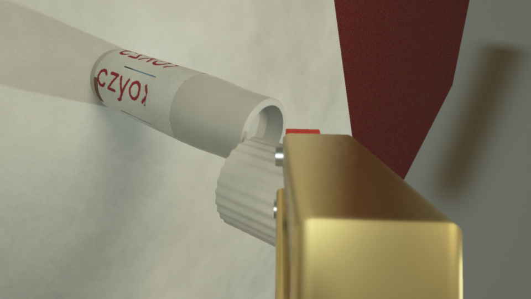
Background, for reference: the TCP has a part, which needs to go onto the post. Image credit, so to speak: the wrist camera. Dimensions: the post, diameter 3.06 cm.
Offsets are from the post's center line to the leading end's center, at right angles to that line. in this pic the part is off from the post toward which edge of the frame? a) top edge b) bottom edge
b
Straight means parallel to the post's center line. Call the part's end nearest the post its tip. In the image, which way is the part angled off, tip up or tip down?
Tip down
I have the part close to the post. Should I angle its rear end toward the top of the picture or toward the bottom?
Bottom
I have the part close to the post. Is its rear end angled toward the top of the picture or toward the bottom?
Top
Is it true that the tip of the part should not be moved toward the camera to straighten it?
No
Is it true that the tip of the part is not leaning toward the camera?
Yes
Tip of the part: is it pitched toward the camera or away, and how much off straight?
Away, 3°
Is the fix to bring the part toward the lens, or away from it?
Away from the lens, 2.9 mm.
